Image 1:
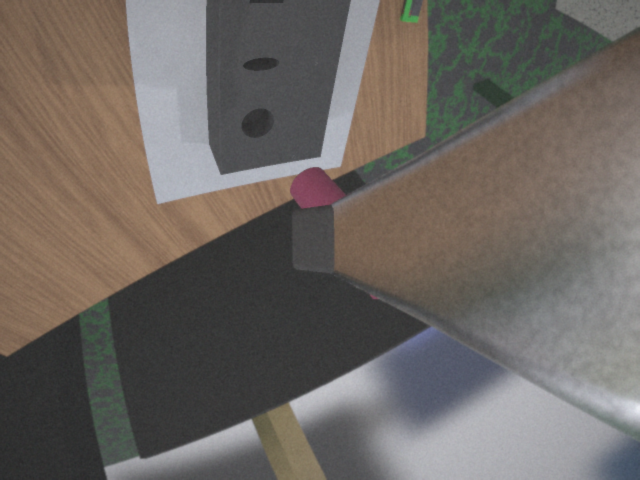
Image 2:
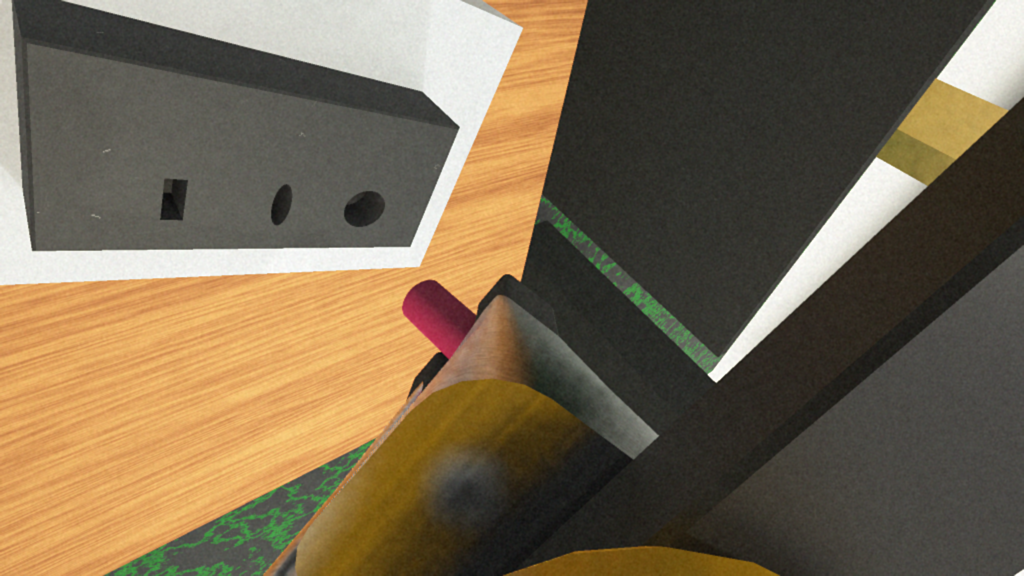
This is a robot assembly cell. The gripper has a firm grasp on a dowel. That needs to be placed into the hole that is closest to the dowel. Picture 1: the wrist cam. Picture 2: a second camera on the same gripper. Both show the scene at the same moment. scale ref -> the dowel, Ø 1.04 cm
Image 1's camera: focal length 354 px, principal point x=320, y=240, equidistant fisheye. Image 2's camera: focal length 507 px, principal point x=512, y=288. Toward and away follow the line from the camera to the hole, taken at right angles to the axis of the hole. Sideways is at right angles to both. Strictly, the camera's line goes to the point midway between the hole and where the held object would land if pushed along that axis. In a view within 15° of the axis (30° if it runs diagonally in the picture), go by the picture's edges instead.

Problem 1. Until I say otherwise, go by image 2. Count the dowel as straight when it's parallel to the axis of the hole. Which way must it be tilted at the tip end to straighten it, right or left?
right

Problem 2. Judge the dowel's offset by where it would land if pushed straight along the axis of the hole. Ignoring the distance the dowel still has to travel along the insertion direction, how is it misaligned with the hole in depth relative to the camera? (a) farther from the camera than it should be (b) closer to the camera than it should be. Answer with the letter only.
b

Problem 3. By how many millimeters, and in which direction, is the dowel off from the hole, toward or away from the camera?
3.5 mm toward the camera

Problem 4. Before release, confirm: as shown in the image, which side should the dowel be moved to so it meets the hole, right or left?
Right

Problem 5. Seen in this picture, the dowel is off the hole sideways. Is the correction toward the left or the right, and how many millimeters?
Toward the right, 1.8 mm

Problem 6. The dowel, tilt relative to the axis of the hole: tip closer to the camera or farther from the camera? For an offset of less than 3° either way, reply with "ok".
Farther
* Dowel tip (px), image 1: x=306, y=181
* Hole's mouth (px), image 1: x=257, y=123
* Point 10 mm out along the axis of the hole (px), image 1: x=267, y=139
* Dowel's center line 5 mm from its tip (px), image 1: x=316, y=194
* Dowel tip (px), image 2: x=420, y=298
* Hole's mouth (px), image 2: x=364, y=209
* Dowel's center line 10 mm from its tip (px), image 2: x=448, y=323
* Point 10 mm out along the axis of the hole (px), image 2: x=381, y=231
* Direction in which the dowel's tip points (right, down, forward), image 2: [-0.67, -0.51, 0.54]
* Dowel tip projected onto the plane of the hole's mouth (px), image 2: x=352, y=204
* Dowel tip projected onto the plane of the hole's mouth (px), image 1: x=261, y=113
